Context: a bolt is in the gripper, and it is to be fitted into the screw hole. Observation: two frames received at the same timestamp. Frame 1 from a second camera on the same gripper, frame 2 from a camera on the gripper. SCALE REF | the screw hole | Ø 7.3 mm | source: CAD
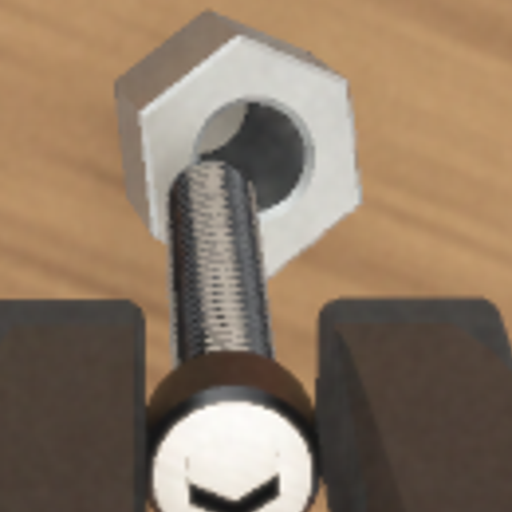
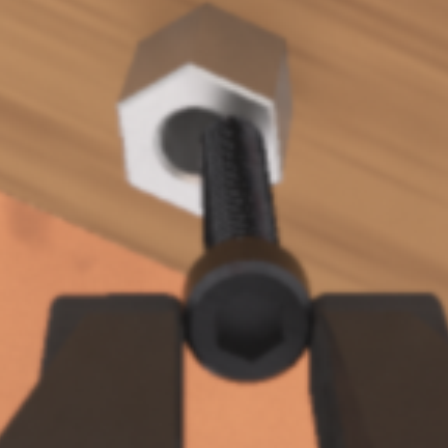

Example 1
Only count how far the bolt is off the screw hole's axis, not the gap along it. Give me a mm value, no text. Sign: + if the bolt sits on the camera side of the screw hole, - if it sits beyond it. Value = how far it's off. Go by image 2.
3
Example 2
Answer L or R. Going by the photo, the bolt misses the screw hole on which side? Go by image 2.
R
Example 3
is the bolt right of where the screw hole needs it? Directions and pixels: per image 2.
yes
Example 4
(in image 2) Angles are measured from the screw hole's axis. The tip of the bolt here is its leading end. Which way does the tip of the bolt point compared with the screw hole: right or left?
Left
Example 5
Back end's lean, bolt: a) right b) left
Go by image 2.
a
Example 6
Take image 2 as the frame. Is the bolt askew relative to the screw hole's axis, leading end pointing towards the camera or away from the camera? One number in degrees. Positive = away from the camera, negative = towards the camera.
+13
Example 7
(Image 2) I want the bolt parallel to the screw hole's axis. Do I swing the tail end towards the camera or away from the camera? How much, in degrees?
13 degrees away
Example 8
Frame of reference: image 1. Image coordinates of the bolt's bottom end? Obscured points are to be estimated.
(210, 200)
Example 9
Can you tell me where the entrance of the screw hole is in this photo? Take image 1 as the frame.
(253, 159)
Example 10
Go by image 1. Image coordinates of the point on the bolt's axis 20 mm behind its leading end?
(222, 350)
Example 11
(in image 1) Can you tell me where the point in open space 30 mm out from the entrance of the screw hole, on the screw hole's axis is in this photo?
(368, 276)
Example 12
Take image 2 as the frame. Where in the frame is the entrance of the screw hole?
(198, 146)
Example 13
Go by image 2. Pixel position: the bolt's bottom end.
(232, 145)
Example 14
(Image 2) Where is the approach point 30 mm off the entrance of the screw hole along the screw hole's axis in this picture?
(142, 370)
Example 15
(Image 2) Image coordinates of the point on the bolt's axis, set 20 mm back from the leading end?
(241, 244)
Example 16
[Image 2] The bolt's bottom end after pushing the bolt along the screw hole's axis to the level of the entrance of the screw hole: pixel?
(235, 130)
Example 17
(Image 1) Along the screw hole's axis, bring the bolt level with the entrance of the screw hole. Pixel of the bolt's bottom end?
(203, 191)
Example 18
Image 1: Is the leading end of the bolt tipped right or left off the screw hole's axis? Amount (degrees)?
9 degrees right
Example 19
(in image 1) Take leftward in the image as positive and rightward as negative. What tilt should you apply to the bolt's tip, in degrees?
9°
